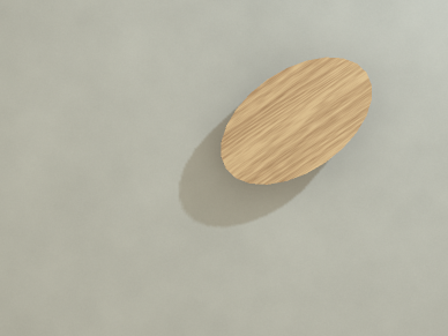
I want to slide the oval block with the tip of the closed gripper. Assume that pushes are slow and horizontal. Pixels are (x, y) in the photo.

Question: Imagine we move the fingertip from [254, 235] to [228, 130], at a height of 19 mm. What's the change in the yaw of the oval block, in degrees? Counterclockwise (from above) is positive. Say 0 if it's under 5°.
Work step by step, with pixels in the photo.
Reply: In the photo, it goes mostly up.
The center of mass is at [294, 121].
The push's line passes left of the center of mass.
Pushing up, left of the center of mass, turns it clockwise.
Answer: -35
